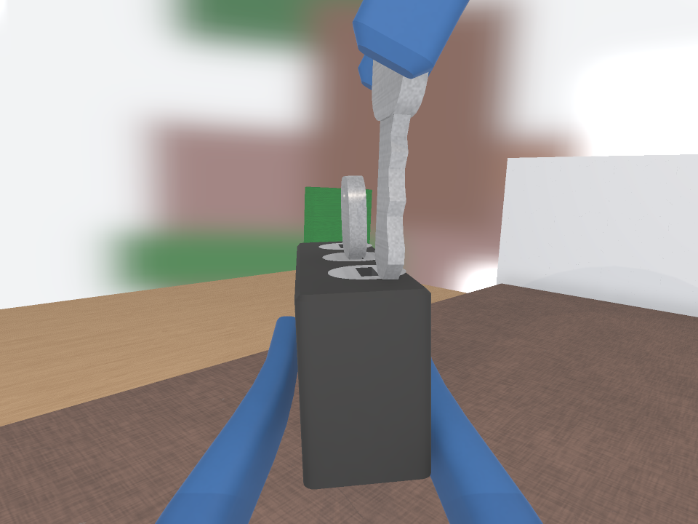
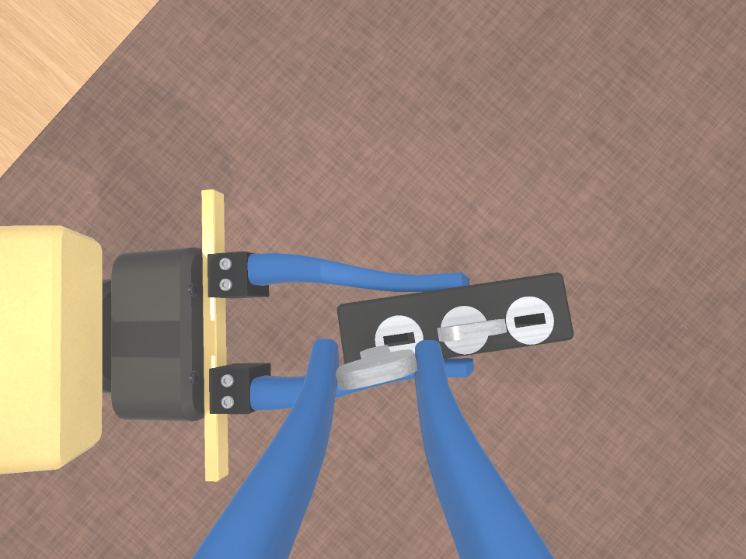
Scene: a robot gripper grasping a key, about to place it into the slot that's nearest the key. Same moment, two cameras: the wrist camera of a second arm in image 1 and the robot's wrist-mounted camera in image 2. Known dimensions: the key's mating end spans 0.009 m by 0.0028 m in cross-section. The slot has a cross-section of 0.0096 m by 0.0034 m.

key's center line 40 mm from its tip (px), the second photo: (376, 371)
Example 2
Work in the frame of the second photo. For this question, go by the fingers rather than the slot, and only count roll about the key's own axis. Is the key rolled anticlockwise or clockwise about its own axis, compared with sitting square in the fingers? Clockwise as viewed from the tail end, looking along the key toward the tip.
anticlockwise
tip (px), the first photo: (388, 277)
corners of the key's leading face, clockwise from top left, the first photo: (378, 276), (393, 276), (398, 279), (382, 279)
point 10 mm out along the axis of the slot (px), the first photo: (365, 219)
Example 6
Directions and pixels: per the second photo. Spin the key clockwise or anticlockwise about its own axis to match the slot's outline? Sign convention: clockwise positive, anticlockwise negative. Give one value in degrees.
+5
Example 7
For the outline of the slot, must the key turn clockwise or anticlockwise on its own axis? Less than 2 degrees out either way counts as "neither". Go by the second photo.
clockwise
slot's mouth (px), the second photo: (399, 339)
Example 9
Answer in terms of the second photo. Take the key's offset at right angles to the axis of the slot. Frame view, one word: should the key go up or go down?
up
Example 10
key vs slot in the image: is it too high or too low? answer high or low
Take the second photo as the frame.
low
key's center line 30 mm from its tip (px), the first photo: (396, 98)
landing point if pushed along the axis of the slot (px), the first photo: (388, 279)
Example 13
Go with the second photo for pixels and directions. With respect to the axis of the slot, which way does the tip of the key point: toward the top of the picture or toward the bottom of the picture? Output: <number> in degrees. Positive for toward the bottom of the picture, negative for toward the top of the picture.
-3
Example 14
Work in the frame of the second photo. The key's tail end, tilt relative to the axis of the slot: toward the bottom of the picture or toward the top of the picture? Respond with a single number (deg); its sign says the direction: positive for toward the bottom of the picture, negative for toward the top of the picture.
+3
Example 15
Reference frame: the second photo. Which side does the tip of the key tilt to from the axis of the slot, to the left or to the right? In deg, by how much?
left, 1 degree
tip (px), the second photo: (374, 351)
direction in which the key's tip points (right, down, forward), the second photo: [-0.01, 0.04, 1.00]
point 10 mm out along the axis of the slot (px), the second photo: (401, 340)
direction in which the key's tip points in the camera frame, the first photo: [-0.03, 0.99, 0.15]
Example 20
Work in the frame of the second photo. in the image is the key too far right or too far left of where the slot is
too far left
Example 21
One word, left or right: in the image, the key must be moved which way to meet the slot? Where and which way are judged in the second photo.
right
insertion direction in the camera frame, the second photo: [0.00, 0.10, 0.99]
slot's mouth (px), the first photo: (366, 271)
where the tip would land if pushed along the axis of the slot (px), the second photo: (374, 351)
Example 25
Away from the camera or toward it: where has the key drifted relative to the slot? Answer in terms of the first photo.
Toward it
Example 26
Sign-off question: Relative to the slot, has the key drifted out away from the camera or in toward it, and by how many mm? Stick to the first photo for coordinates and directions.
In toward the camera, 7.7 mm
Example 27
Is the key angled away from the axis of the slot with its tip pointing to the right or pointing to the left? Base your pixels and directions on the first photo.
left
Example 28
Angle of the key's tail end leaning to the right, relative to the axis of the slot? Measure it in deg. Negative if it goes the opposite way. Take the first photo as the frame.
+3
